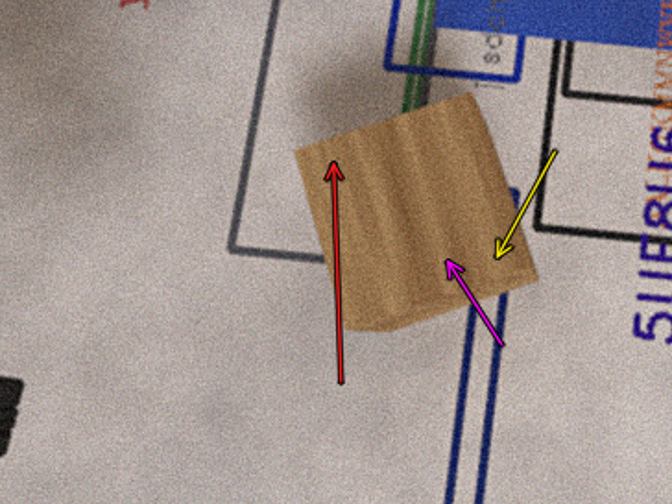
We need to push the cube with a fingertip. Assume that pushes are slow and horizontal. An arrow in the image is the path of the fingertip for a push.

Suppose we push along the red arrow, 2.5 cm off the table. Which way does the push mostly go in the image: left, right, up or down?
up

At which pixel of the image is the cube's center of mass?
(427, 221)

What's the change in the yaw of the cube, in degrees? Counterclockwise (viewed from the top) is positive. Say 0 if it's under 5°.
-11
